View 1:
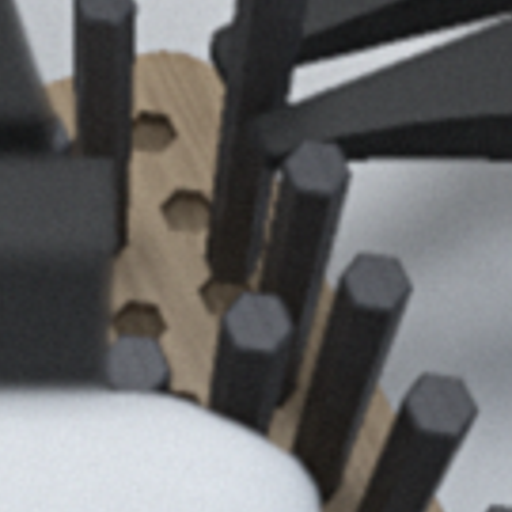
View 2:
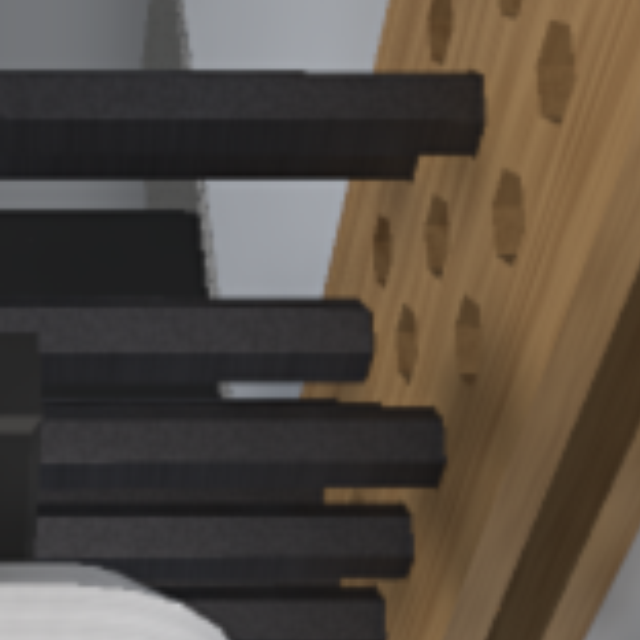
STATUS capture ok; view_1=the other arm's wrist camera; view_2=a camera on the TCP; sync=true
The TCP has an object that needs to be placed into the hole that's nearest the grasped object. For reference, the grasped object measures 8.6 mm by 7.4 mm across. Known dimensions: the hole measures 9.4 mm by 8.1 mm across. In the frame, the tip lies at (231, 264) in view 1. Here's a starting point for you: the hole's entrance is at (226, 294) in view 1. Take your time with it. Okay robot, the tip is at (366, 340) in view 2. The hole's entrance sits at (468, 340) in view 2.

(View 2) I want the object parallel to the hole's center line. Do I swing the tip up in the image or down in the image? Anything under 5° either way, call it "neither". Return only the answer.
neither
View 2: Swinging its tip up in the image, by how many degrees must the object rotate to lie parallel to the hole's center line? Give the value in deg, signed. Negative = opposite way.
0
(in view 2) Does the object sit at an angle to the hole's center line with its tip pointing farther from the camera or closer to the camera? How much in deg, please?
0°
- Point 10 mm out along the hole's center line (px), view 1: (231, 265)
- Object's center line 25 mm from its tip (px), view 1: (243, 181)
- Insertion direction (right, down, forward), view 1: [0.00, 0.53, 0.85]
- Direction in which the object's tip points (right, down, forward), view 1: [0.01, 0.53, 0.85]
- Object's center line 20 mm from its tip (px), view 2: (158, 339)
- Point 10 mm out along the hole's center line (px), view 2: (365, 340)
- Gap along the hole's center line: 9.9 mm
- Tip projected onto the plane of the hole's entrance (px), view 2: (468, 340)
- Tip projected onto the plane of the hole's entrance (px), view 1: (226, 293)
